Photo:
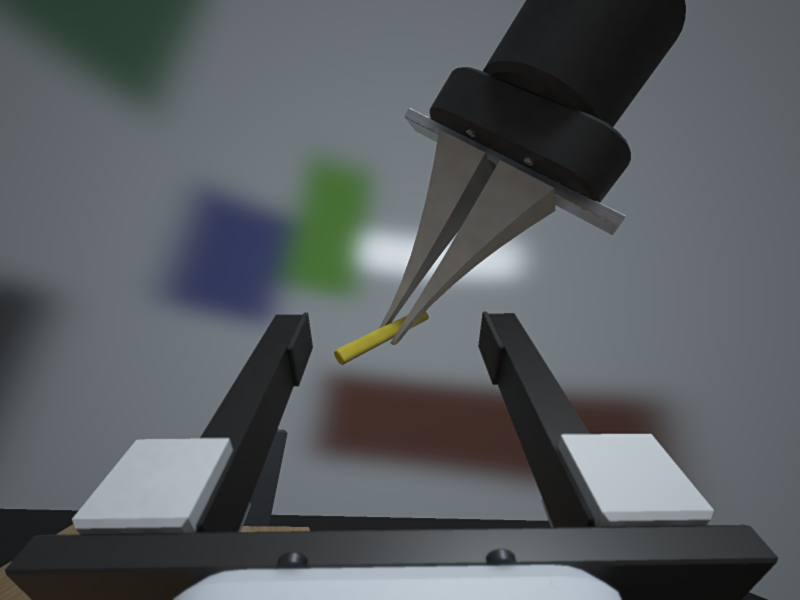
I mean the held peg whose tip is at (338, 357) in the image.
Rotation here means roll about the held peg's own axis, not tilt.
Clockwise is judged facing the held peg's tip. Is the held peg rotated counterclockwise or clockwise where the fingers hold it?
clockwise
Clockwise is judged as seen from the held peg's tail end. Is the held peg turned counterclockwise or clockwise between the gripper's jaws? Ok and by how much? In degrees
counterclockwise, 18.2°
